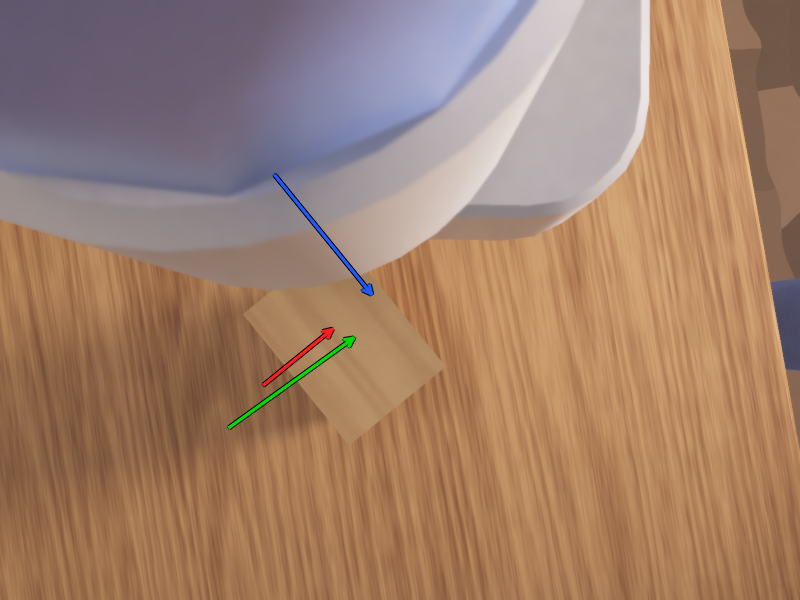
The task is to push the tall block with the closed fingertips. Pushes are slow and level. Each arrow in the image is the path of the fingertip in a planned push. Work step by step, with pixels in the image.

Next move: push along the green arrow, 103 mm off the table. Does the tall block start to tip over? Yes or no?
Center of mass: (356, 339)
Path: (229, 427) to (353, 338)
The push is 103 mm up, and the edge of the base is 16 mm past the center of mass.
Tipping takes table friction over about 0.2, and most tables have more.
Answer: Yes
